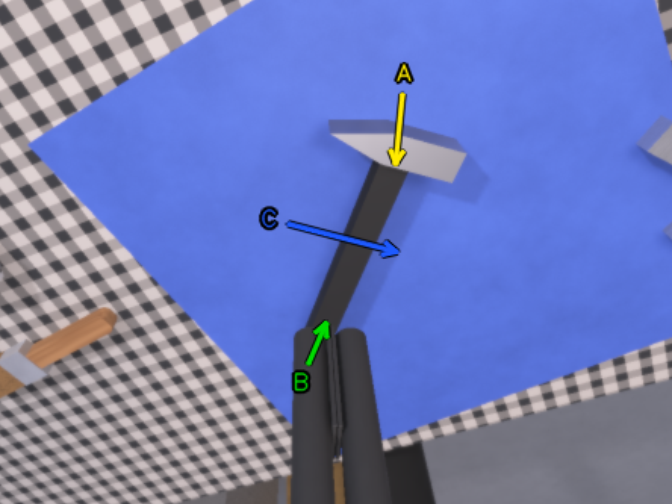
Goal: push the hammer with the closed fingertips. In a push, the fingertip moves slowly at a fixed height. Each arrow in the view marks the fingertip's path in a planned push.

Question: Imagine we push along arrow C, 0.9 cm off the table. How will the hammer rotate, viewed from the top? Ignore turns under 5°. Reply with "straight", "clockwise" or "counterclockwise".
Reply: counterclockwise
